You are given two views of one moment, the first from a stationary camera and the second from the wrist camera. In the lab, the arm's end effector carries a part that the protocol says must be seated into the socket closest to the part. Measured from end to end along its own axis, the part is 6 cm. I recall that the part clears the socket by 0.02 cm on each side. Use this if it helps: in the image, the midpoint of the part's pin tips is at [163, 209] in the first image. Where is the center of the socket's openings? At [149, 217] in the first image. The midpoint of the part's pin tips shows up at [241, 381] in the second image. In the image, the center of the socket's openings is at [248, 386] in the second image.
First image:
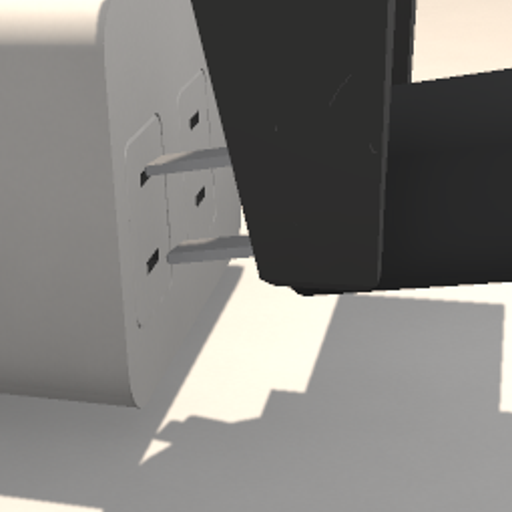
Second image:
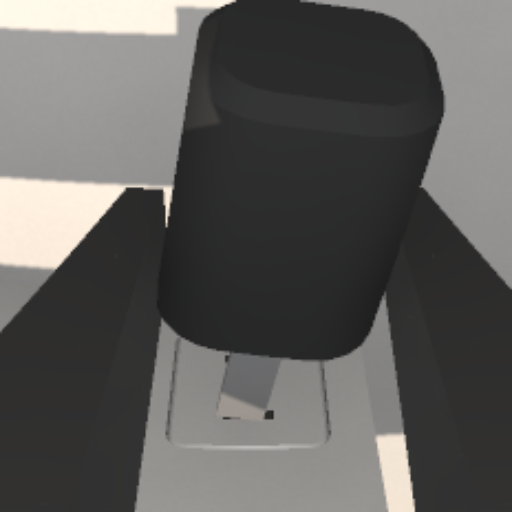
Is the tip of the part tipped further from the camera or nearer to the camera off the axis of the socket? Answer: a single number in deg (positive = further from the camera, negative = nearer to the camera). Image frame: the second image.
11
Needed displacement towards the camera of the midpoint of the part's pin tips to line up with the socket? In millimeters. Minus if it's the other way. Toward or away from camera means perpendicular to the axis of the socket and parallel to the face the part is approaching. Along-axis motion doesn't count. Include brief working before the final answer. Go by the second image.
The second image: tip at [241, 381], socket at [248, 386]
The first image: tip at [163, 209], socket at [149, 217]
Let g be the gap along the axis, d the offset away from the second image's camera, and s the offset to the right in the second image
s ≈ -1.0 mm
In the second image it looks 0.7 mm out along the axis: 0.74 g + 0.67 d = 0.7
In the first image it looks -1.3 mm across the axis (down is positive): 0.95 d + 0.32 s = -1.3
Solving: g = 1.9 mm, d = -1.0 mm
Final answer: -1.0
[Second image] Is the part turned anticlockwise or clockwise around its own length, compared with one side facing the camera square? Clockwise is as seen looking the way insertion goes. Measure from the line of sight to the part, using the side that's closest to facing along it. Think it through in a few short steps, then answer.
Across its tip, its midline runs from [218, 378] to [263, 384]
Square to the camera, that would run from [218, 376] to [263, 386]
So it's rolled about 8° anticlockwise
Final answer: anticlockwise
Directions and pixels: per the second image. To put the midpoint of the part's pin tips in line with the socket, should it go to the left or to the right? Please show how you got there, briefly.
Tip at [241, 381], socket at [248, 386]
Gap along the axis ≈ 1.9 mm
Pushed straight in, it lands at [241, 390]
Its miss has a component of 7.2 px to the left
Scale that way ≈ 7.18 px/mm
Offset = 7.2 / 7.18 = 1.0 mm
Final answer: right
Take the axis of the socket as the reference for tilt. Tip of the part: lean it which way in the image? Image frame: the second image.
Right
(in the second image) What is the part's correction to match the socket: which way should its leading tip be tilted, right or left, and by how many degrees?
Right, 9 degrees
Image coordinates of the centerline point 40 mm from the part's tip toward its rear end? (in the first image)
[435, 179]
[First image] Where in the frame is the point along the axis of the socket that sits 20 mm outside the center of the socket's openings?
[288, 224]
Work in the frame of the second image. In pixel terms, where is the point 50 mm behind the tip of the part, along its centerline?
[307, 118]
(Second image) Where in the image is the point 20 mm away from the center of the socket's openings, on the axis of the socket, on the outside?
[246, 279]
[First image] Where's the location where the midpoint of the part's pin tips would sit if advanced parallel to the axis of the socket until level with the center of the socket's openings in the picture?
[150, 208]
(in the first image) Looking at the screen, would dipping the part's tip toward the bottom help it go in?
No
